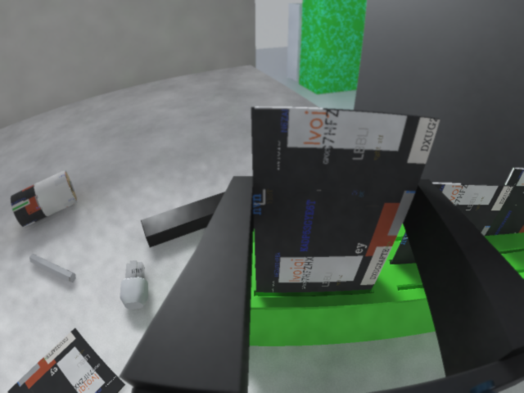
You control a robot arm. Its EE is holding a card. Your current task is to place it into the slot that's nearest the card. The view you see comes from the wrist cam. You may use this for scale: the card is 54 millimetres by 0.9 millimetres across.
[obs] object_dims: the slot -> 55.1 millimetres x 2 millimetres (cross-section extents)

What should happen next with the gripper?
It's lined up and straight, so slide it straight in.
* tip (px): x=315, y=291
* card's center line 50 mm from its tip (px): x=334, y=211
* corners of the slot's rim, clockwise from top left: x=256, y=291, x=371, y=288, x=372, y=292, x=256, y=295
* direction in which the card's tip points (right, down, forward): [0.00, 0.77, 0.64]
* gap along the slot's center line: 1.2 mm
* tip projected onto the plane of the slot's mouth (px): x=315, y=292
